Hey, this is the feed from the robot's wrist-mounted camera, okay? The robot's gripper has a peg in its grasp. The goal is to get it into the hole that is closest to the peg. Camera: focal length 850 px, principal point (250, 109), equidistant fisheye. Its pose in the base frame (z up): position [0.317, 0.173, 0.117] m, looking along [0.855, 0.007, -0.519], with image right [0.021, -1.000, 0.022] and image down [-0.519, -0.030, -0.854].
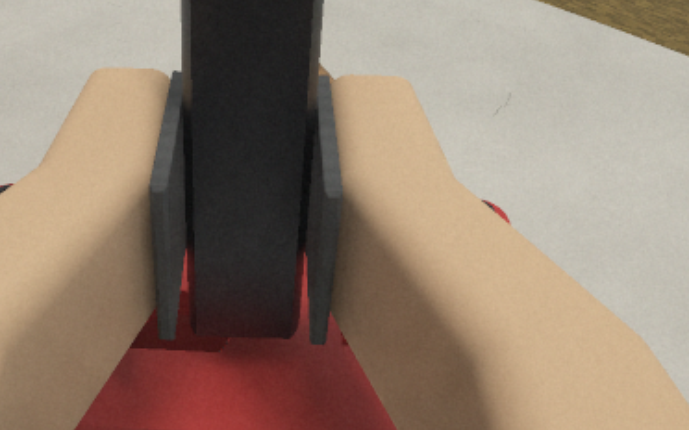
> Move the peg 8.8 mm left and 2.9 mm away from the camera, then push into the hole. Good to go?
Yes. It's already straight, so go ahead.
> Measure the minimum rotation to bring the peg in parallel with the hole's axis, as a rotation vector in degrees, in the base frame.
[0, 0, 0]
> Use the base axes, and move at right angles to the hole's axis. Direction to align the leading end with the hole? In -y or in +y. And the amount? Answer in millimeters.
9.0 mm +y
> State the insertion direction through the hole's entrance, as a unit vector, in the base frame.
[0.00, 0.00, -1.00]
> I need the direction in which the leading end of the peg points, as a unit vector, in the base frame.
[0.00, 0.00, -1.00]
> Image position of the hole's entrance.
(176, 326)
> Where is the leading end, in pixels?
(244, 316)
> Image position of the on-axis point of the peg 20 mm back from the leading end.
(247, 191)
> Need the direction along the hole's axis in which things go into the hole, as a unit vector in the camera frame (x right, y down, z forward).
[-0.02, 0.85, 0.52]
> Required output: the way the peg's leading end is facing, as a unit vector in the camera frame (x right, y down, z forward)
[-0.02, 0.85, 0.52]
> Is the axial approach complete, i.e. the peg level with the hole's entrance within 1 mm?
No
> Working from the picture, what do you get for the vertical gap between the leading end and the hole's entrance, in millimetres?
4.7
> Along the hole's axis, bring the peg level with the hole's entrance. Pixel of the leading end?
(243, 341)
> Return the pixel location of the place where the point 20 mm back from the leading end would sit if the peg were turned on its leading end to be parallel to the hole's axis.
(247, 191)
